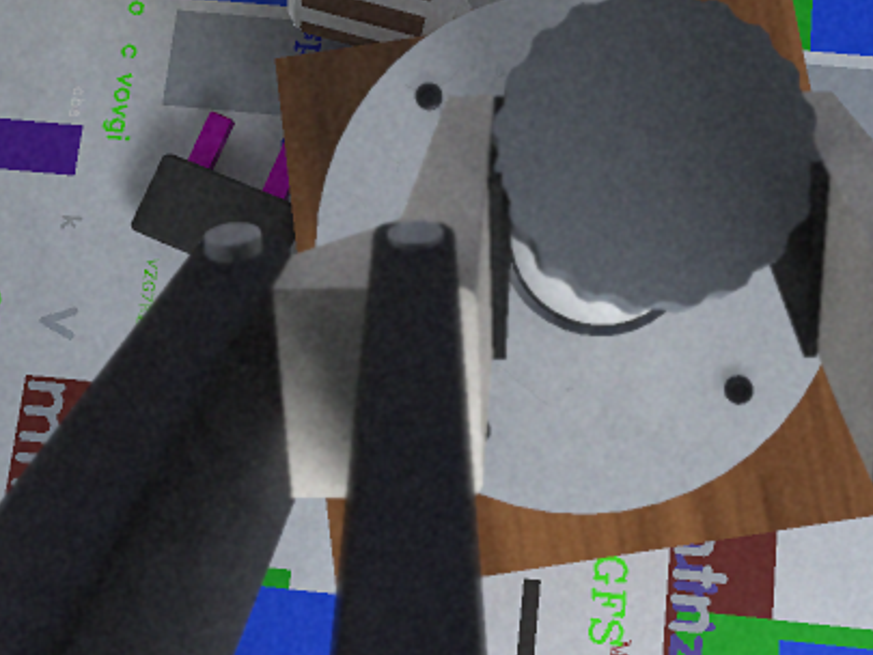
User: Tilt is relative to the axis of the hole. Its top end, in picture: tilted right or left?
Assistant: right
